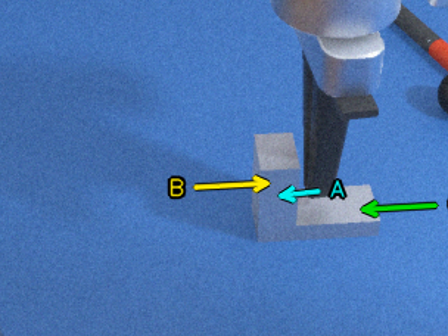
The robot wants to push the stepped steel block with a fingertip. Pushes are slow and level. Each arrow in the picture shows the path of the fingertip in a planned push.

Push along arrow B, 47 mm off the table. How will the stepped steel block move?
It slides, and turns counterclockwise by about 10° (seen from above).

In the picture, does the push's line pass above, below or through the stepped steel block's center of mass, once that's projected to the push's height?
Below it

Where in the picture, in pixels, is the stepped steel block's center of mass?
(293, 196)

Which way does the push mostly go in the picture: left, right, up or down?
right

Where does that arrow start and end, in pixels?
From (195, 187) to (267, 183)
